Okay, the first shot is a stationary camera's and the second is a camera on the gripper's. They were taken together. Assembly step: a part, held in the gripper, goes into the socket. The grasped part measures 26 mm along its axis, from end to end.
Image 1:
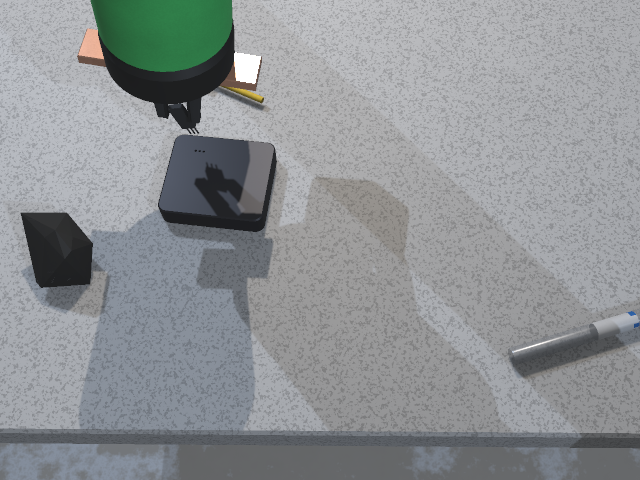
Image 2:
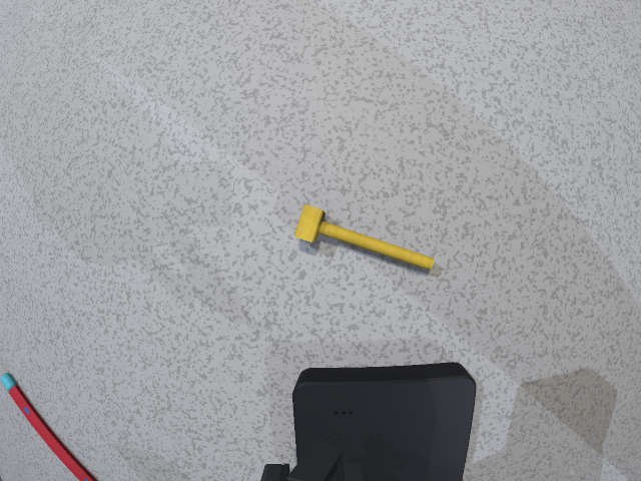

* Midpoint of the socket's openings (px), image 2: [343, 413]
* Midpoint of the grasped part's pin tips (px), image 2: [339, 434]
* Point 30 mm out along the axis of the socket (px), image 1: [191, 122]
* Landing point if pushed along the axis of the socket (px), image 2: [341, 408]
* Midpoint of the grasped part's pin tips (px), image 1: [194, 133]
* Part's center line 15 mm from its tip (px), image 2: [321, 461]
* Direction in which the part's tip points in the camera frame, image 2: [0.37, -0.02, 0.93]
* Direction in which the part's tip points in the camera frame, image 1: [0.30, 0.47, 0.83]

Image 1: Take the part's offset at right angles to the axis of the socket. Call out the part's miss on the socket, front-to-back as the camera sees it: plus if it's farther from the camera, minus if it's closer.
+2 mm

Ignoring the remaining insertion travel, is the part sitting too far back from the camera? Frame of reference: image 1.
Yes.
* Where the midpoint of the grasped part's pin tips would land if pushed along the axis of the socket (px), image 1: [199, 148]
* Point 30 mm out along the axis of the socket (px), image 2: [340, 466]

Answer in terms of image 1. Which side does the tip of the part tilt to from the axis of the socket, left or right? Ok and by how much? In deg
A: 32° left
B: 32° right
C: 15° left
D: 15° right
D

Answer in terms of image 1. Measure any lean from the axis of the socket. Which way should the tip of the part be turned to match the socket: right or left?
Left

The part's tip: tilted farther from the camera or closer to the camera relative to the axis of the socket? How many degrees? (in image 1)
8° closer

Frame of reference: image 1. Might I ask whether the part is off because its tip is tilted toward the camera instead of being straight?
Yes
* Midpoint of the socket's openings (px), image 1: [199, 151]
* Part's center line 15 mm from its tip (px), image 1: [183, 118]

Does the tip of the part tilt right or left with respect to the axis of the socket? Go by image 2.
Right
